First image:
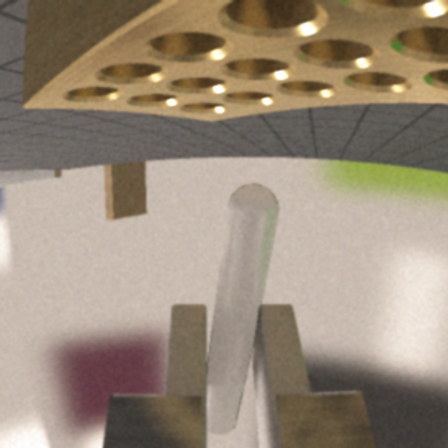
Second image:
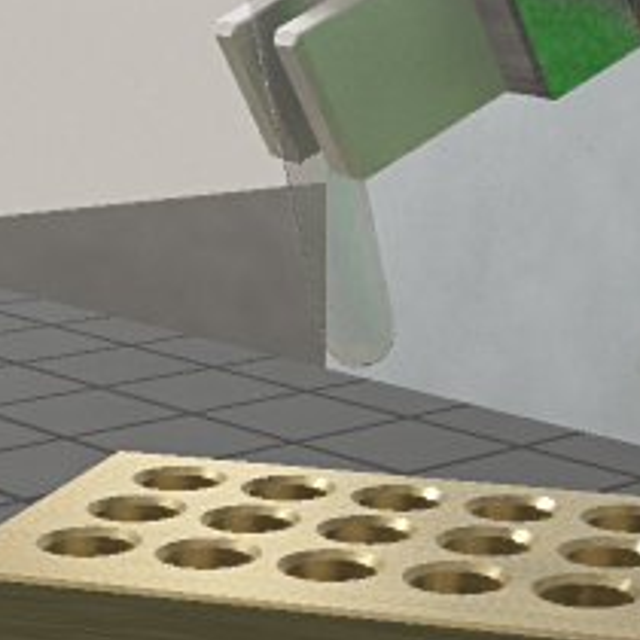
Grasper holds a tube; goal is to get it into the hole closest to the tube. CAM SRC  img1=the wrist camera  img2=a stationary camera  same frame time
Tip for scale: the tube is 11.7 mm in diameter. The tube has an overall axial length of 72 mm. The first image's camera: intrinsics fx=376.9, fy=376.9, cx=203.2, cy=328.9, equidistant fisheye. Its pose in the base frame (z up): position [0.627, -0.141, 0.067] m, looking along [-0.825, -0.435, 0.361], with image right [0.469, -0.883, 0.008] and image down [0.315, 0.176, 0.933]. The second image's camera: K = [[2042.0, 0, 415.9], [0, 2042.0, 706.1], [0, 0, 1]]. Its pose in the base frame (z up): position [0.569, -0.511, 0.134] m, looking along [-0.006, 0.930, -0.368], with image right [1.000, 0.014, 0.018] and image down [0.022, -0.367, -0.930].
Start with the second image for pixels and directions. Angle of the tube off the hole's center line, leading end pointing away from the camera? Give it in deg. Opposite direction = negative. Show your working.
If it were straight, the tube would be seen about 78° from end-on
It's seen about 79° from end-on
Its tail end leans 79 - 78 = 1° further from the camera, so its leading end points nearer to the camera
=> -1
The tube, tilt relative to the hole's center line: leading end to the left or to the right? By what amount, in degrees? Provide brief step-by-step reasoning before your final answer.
Leading end at (365, 365)
50 mm back along its center line: (296, 38)
If it were straight, that would be at (368, 31)
The difference has a component of 73.0 px to the left
At about 6.73 px/mm, that's 73.0 / 6.73 = 10.8 mm
Its tail end leans asin(10.8 / 50) = 12° that way, so its leading end points to the right
=> Right, 12 degrees
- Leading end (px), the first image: (257, 184)
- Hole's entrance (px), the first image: (257, 70)
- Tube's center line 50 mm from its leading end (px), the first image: (227, 365)
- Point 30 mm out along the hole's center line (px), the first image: (258, 198)
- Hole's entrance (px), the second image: (366, 529)
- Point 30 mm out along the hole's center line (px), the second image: (368, 345)
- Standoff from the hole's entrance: 26.8 mm
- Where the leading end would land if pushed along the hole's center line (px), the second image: (364, 529)
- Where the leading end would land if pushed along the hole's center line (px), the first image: (256, 70)
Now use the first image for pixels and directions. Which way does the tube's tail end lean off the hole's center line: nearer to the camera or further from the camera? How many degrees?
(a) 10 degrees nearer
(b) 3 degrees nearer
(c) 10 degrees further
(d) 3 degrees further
c
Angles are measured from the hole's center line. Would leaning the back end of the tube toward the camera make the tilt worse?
No
